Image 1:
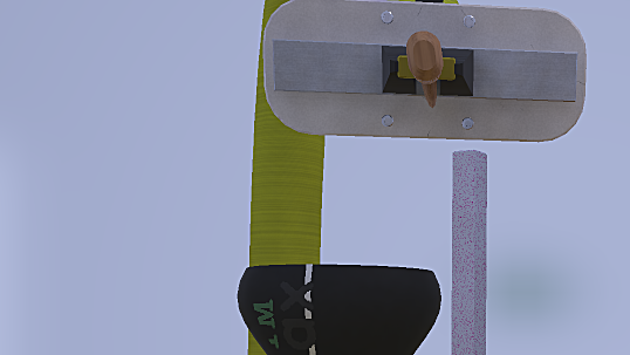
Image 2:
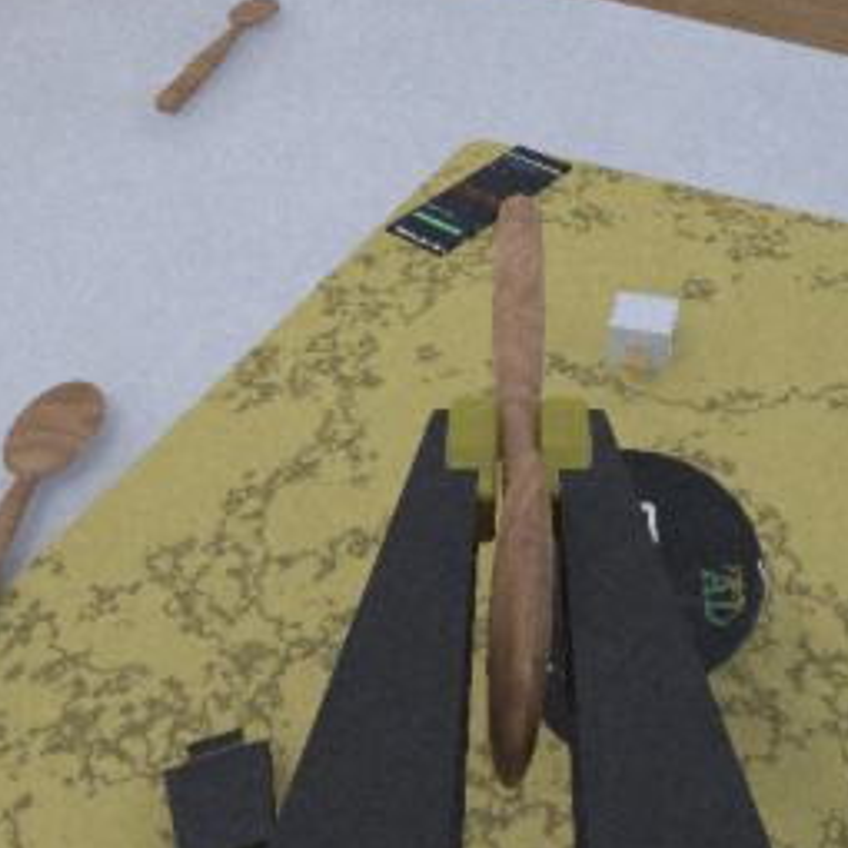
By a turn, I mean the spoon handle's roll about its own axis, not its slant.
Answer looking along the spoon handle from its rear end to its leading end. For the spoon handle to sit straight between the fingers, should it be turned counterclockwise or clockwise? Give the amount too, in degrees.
8° counterclockwise
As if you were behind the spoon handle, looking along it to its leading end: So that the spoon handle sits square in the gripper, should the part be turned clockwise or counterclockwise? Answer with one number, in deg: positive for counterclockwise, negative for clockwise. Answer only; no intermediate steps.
+8
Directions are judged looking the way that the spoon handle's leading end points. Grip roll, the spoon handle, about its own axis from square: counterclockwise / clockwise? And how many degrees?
8° clockwise
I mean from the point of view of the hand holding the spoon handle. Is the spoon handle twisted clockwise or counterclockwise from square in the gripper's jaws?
Clockwise
